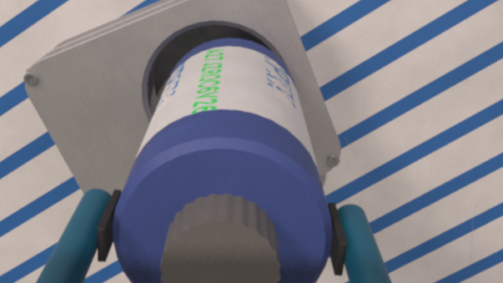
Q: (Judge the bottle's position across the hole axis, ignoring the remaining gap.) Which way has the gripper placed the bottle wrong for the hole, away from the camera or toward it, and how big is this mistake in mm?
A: Away from the camera, 2 mm.
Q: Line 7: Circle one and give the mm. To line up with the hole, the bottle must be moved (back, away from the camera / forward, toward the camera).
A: Forward, toward the camera, 2 mm
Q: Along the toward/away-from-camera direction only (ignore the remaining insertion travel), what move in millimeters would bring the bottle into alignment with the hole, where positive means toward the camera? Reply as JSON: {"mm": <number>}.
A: {"mm": 2}
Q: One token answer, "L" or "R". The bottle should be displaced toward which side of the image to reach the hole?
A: L
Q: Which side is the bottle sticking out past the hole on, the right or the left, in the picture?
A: right
